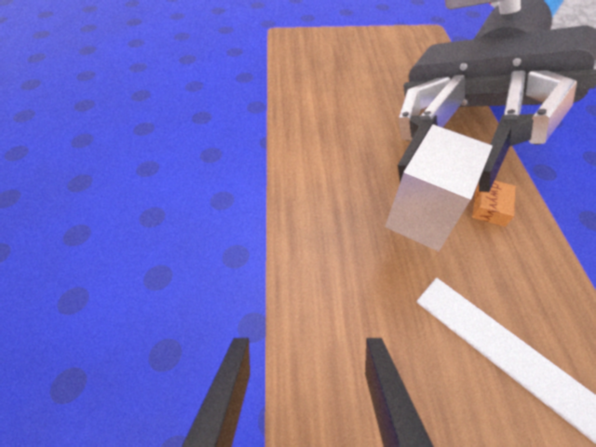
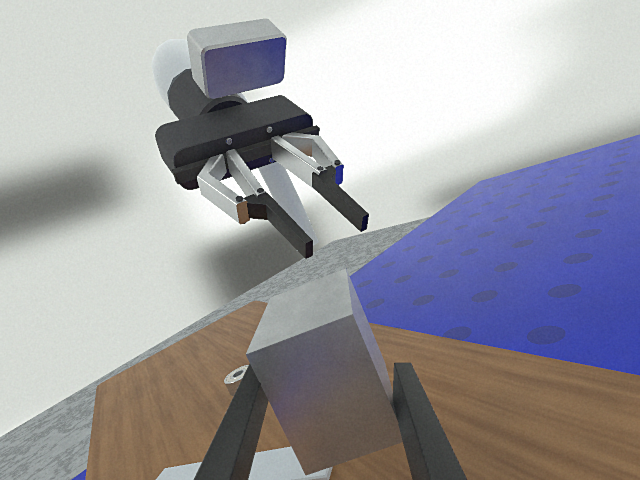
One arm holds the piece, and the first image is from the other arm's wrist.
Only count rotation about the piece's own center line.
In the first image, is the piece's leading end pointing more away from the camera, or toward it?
Toward

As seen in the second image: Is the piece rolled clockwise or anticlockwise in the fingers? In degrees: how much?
22° anticlockwise

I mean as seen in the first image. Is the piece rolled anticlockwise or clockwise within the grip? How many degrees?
22° clockwise

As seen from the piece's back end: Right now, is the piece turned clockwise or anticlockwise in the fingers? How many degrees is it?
22° anticlockwise

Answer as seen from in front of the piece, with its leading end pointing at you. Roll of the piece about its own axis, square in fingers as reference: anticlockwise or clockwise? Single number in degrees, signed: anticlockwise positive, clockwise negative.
-22
